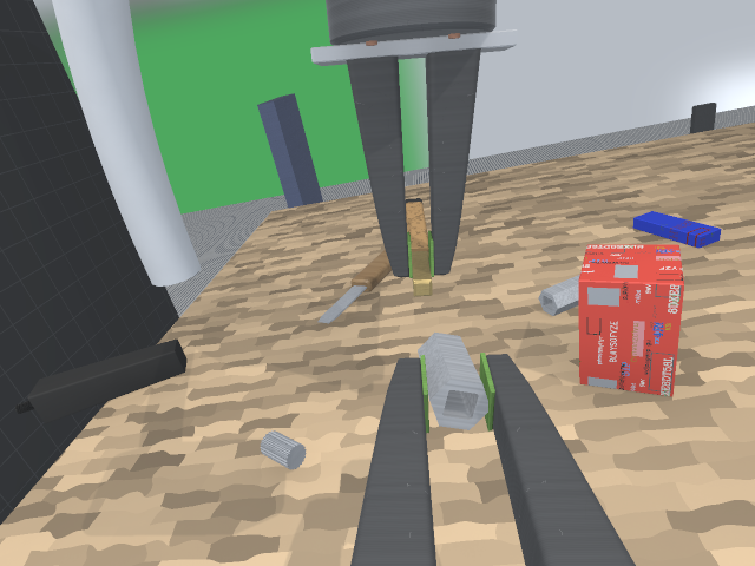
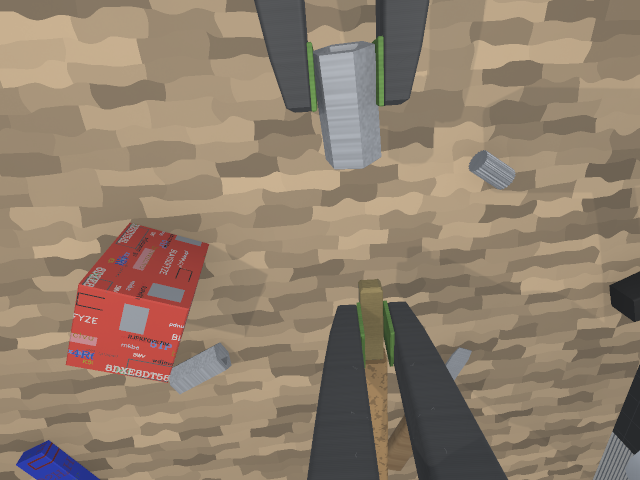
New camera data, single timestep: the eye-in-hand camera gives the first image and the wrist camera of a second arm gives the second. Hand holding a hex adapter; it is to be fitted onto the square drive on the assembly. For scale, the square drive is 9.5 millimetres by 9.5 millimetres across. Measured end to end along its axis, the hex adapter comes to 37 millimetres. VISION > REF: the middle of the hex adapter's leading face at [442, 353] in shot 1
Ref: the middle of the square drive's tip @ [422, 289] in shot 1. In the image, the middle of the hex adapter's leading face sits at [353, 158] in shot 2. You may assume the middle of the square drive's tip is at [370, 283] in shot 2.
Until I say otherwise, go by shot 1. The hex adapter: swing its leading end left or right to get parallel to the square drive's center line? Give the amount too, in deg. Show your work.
Leading end at [442, 353]
30 mm back along its center line: [456, 393]
If it were straight, that would be at [450, 406]
The difference has a component of 7.7 px right
At about 2.95 px/mm, that's 7.7 / 2.95 = 2.6 mm
Its tail end leans asin(2.6 / 30) = 5° that way, so its leading end points left
Answer: Right, 5°

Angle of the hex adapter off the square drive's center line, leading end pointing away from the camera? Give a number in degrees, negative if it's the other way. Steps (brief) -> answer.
Leading end at [442, 353]
30 mm back along its center line: [456, 393]
If it were straight, that would be at [450, 406]
The difference has a component of 11.2 px toward the camera
At about 2.23 px/mm, that's 11.2 / 2.23 = 5.0 mm
Its tail end leans asin(5.0 / 30) = 10° that way, so its leading end points away from the camera
Answer: 10

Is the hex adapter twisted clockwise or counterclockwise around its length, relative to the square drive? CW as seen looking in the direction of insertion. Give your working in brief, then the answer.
Across its leading end, its midline runs from [418, 350] to [465, 357]
Matched to the square drive, that would run from [418, 355] to [466, 351]
So it's rolled about 15° clockwise
Answer: Clockwise
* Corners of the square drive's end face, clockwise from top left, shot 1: [414, 282], [430, 282], [430, 295], [415, 296]
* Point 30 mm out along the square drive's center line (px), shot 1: [426, 321]
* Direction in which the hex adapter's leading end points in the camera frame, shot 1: [-0.02, -0.30, 0.95]
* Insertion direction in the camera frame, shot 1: [0.03, -0.47, 0.88]
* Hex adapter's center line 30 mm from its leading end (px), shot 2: [344, 71]
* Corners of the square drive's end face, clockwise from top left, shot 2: [359, 279], [378, 278], [380, 287], [361, 289]
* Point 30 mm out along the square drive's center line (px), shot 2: [368, 216]
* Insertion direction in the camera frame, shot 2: [0.07, 0.91, 0.41]
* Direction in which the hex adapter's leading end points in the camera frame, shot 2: [0.15, 0.82, 0.56]
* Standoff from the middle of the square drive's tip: 52.4 mm
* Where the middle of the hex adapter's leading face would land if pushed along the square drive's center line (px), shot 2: [358, 282]
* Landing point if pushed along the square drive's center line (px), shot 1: [432, 290]

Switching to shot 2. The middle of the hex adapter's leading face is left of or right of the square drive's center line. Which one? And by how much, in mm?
Left, 5.0 mm
